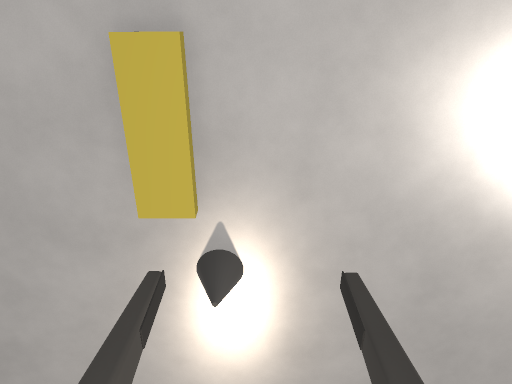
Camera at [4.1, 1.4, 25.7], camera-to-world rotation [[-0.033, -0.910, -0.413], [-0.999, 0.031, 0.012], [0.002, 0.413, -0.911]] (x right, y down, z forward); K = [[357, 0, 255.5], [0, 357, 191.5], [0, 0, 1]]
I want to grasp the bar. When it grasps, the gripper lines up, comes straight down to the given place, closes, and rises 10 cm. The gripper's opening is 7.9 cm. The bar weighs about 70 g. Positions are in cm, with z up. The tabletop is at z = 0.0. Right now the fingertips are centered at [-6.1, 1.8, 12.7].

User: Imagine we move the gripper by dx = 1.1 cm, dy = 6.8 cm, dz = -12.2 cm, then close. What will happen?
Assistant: It's held firmly, and lifts cleanly.

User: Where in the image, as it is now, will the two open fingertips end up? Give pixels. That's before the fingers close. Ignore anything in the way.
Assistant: [109, 166] and [215, 167]

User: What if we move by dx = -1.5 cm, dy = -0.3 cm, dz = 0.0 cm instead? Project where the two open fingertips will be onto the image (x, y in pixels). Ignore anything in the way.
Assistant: [176, 304] and [345, 305]

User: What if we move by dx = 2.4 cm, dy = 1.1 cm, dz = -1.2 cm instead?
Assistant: [138, 218] and [313, 219]

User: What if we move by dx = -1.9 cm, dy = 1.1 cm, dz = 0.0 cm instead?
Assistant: [148, 310] and [315, 311]

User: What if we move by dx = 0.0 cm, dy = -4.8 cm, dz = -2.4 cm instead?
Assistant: [269, 245] and [424, 246]
